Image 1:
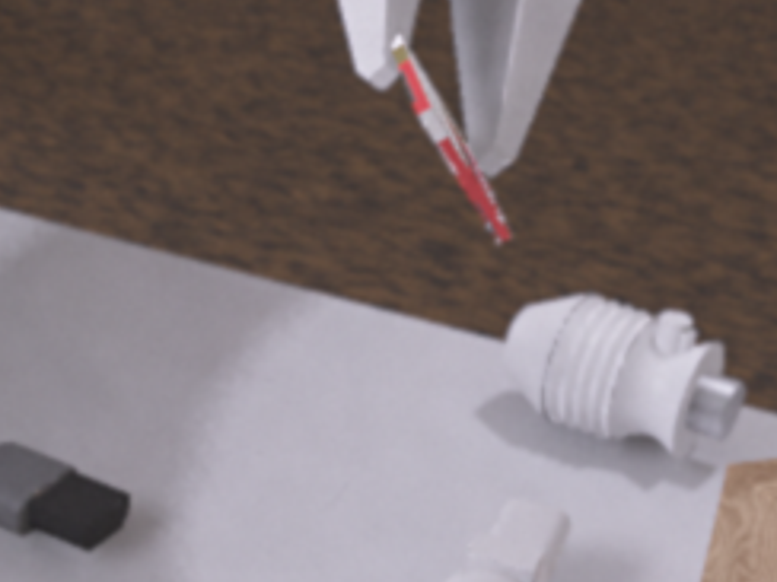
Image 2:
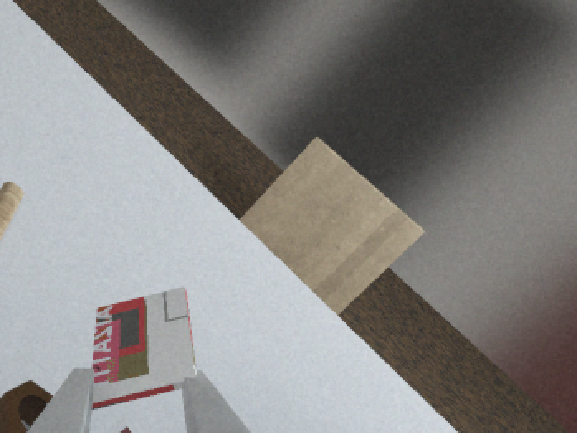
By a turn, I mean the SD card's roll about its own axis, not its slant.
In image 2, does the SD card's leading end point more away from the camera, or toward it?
Away

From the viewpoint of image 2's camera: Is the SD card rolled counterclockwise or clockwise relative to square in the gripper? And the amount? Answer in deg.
Counterclockwise, 18°

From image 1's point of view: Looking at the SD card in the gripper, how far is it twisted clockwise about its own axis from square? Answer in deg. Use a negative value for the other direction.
18

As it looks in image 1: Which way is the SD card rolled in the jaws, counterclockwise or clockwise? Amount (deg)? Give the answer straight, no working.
Clockwise, 18°

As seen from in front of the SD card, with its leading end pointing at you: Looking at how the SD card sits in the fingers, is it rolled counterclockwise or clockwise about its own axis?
Clockwise
